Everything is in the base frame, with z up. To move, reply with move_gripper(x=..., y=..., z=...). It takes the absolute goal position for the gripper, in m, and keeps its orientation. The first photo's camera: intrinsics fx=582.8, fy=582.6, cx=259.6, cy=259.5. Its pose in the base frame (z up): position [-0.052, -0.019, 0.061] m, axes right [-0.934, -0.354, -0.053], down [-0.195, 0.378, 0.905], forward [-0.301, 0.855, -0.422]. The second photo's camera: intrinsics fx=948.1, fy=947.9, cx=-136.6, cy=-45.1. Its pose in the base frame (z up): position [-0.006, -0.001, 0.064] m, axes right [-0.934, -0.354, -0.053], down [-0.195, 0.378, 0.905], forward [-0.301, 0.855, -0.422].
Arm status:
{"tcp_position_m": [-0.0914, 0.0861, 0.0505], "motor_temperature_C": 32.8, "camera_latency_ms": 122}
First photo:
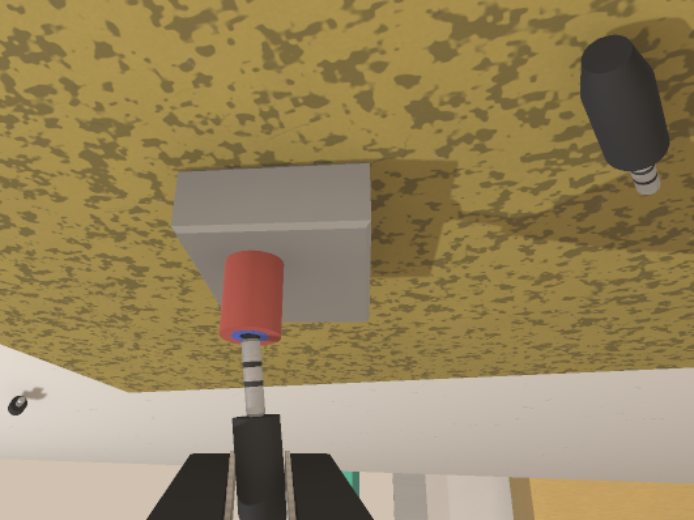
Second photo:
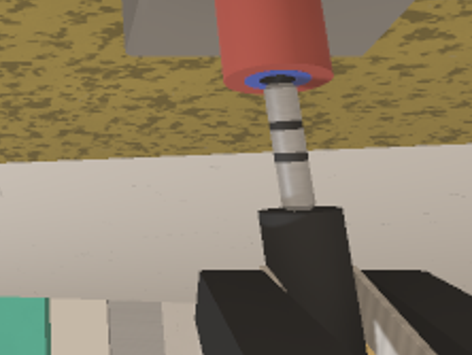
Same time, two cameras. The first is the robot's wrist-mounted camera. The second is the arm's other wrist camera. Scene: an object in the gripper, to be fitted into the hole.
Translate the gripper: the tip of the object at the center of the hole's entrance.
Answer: move_gripper(x=-0.0913, y=0.0862, z=0.0500)
